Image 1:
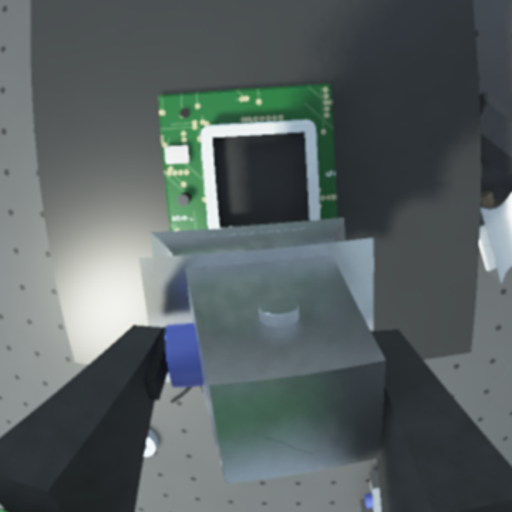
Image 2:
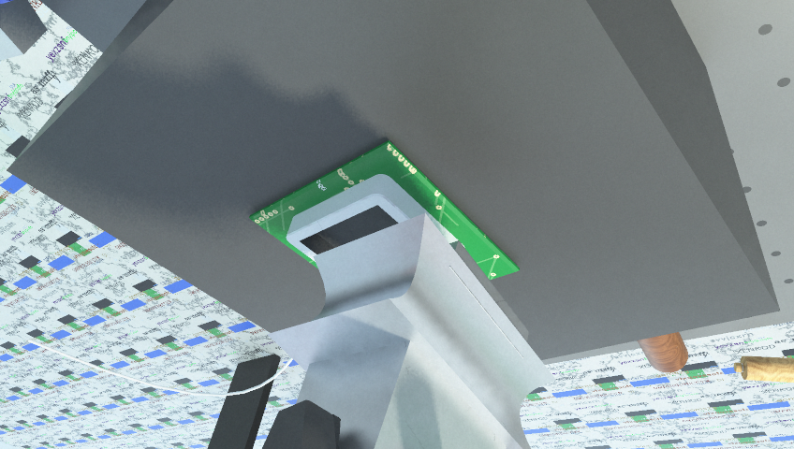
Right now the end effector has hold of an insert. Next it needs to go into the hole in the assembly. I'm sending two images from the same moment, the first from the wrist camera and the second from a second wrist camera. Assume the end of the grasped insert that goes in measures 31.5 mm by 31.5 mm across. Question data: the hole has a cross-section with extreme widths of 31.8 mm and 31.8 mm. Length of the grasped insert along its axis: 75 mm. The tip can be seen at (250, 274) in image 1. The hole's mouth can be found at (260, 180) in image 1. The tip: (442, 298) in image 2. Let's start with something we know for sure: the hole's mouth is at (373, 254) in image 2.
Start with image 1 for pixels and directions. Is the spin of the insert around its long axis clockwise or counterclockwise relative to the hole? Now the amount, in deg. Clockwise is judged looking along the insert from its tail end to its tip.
clockwise, 1°
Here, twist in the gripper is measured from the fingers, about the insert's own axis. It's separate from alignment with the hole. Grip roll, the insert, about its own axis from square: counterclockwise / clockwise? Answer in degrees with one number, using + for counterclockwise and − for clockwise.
+2
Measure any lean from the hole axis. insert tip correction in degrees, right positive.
10
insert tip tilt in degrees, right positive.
-10
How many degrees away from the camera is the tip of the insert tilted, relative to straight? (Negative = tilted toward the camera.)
6°
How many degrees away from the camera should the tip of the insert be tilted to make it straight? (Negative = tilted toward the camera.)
-6°
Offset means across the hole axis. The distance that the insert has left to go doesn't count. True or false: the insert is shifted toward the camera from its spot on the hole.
False
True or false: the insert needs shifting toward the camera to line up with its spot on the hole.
True
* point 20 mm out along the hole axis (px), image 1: (255, 192)
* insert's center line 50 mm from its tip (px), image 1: (276, 354)
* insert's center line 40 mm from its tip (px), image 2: (393, 445)
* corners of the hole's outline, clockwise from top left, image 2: (298, 241), (377, 204), (449, 267), (370, 294)
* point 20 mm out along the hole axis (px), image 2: (360, 312)
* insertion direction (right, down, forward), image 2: [0.16, -0.76, 0.63]
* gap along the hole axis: 21.0 mm
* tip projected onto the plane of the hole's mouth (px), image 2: (450, 233)
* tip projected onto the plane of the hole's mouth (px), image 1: (256, 252)
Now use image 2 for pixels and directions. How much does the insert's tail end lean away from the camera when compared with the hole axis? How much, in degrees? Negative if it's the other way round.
-7
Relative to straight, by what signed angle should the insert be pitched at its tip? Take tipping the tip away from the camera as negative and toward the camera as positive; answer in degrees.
+7°
